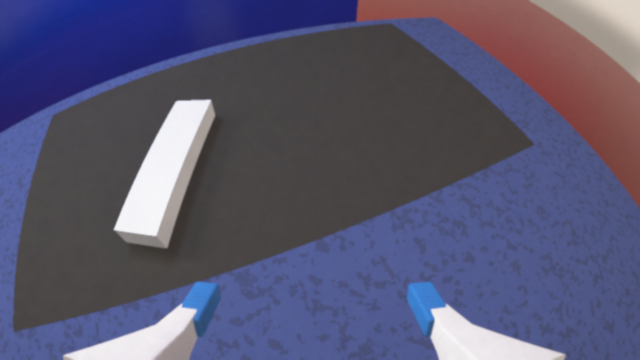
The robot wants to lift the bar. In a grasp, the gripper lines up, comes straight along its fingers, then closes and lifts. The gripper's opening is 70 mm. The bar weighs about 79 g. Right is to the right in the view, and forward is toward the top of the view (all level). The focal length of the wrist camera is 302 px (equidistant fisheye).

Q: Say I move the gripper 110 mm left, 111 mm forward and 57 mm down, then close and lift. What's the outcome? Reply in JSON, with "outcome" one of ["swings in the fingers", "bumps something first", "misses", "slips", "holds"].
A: {"outcome": "holds"}
